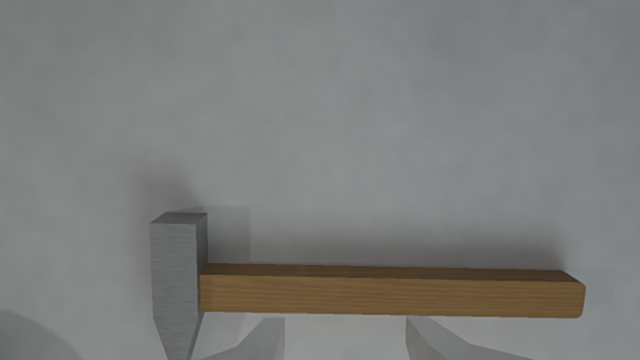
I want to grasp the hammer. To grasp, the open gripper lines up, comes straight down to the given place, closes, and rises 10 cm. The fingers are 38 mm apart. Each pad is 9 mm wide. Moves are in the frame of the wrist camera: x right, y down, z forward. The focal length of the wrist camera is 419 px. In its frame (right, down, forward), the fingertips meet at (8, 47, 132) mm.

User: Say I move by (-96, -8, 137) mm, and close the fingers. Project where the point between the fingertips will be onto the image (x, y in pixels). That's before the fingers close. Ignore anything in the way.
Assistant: (182, 241)

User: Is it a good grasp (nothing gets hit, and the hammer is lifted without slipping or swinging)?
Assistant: Yes.
